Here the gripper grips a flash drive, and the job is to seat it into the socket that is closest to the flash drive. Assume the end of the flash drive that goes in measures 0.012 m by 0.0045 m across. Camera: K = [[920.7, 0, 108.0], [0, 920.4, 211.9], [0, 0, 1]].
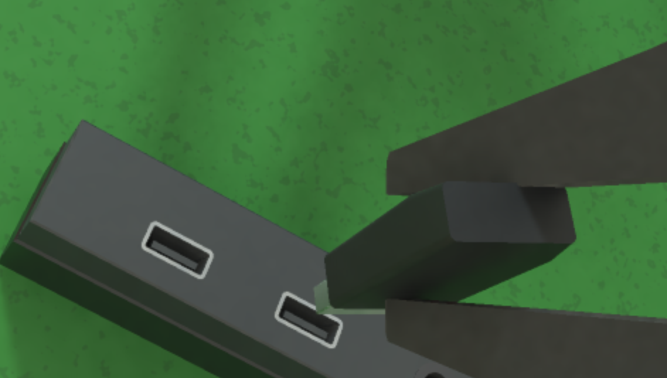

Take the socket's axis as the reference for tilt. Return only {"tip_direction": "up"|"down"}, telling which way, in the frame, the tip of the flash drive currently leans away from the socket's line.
{"tip_direction": "down"}

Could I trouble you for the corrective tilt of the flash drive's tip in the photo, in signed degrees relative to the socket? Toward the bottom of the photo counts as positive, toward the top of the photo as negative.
-5°

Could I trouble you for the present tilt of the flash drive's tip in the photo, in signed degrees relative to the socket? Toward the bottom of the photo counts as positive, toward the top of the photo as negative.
+5°

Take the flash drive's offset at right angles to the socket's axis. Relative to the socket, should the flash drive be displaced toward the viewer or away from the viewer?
Away from the viewer

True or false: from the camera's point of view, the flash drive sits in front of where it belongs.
True

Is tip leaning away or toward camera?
away

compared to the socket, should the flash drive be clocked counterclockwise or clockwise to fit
clockwise

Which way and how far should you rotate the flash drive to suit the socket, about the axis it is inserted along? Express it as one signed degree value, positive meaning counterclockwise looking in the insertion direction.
-26°

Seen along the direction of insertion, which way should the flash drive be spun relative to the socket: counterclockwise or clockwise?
It should be spun clockwise.
